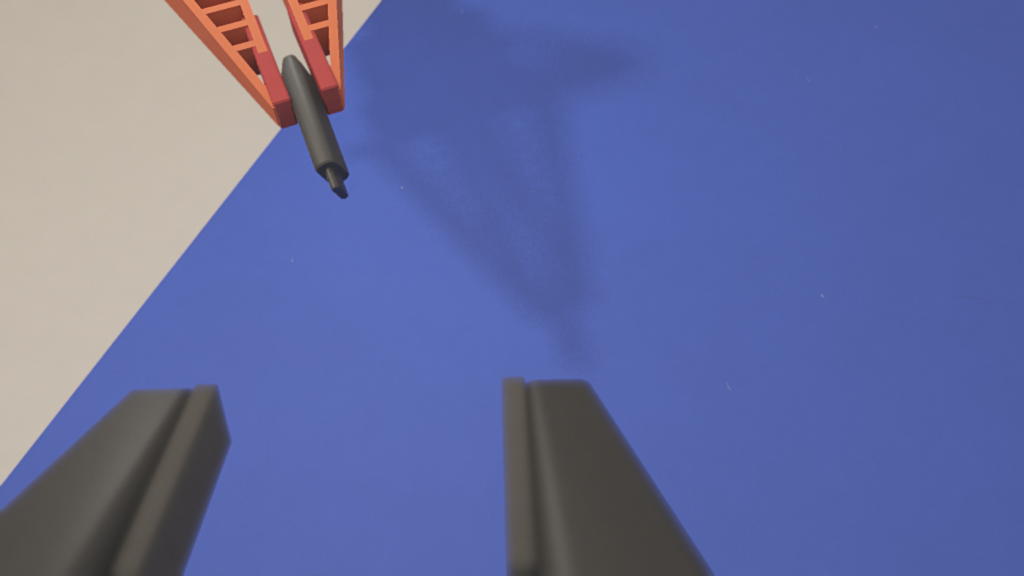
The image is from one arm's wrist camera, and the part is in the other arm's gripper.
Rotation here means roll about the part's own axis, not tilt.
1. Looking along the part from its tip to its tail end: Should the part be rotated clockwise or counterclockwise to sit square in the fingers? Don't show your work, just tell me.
clockwise

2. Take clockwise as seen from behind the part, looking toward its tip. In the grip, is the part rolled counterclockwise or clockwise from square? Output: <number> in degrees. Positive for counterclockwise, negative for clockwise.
-19
